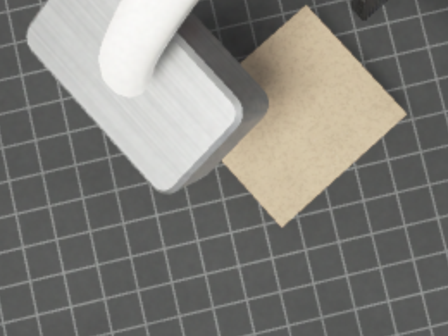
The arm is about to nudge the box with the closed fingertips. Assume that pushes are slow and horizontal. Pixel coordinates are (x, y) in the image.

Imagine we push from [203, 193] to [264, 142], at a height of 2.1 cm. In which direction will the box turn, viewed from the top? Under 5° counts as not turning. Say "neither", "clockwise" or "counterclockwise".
neither
